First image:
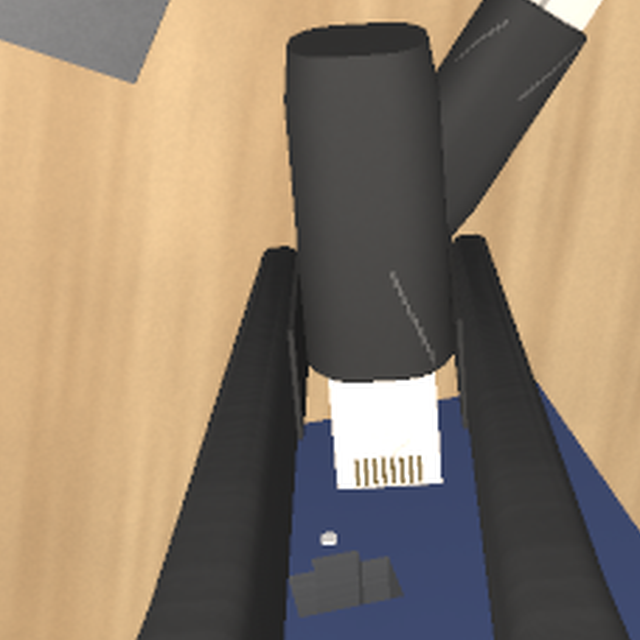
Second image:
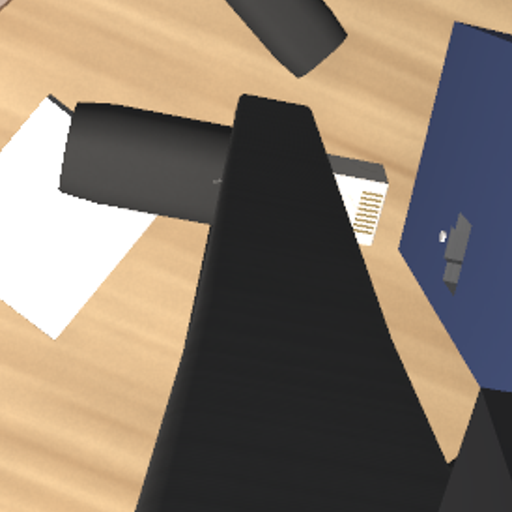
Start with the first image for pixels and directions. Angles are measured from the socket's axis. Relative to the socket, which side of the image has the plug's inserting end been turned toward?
Right

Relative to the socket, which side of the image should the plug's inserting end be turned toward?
Left

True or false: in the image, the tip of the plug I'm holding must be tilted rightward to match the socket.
False

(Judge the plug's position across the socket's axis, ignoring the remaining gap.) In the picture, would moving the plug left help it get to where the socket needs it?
Yes

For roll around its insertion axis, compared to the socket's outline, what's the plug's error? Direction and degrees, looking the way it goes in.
Clockwise 14°
